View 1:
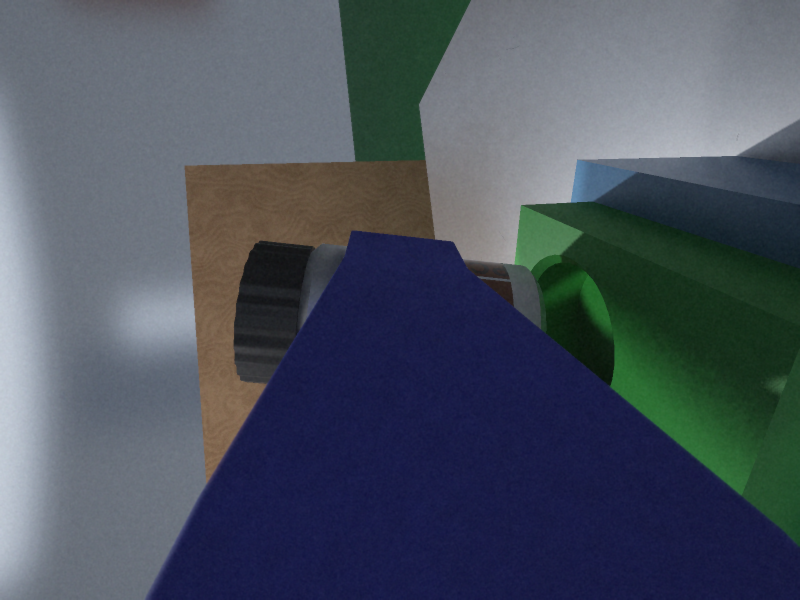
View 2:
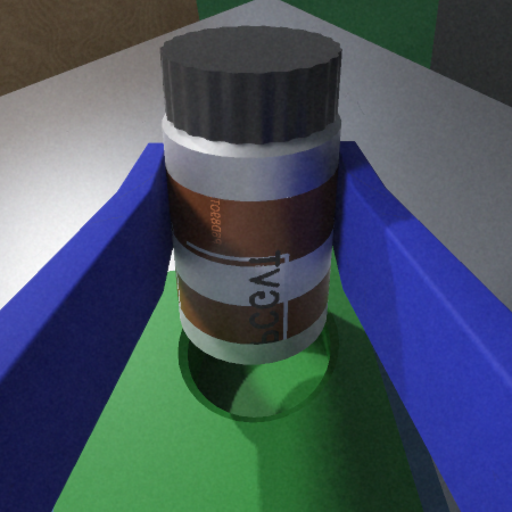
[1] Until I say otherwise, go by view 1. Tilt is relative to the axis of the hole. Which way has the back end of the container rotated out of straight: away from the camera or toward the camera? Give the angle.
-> Away from the camera, 7.1°
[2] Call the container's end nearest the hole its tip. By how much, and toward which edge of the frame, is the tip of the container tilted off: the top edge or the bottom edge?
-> 12.1° toward the bottom edge
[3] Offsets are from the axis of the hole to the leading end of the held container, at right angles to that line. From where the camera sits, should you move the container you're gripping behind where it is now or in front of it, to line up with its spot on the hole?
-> In front
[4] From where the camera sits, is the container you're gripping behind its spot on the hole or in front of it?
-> Behind
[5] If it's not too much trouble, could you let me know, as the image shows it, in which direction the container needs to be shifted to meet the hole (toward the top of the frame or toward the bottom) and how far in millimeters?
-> Toward the bottom of the frame, 1 mm
